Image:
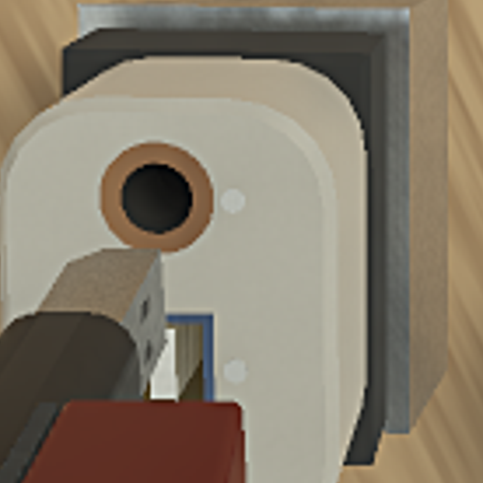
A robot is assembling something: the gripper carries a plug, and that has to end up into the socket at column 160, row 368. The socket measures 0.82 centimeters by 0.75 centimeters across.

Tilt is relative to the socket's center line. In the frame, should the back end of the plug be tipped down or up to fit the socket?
up
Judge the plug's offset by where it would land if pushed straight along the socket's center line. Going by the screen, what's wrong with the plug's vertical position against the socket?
It's high
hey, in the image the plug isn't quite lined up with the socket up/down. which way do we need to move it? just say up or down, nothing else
down
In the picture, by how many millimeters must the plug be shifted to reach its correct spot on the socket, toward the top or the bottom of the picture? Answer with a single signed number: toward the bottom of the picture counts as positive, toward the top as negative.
+11 mm
